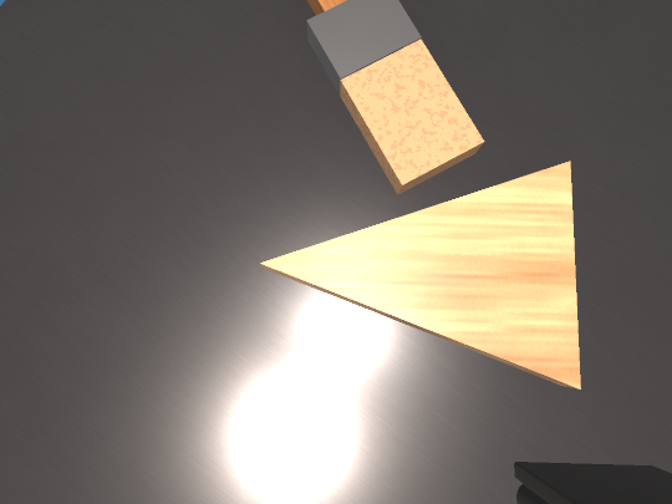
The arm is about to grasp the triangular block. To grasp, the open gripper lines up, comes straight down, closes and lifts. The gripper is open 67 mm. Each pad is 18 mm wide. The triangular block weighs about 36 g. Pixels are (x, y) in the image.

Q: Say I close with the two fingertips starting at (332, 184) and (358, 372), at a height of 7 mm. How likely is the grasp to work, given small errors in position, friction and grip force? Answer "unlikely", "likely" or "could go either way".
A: likely
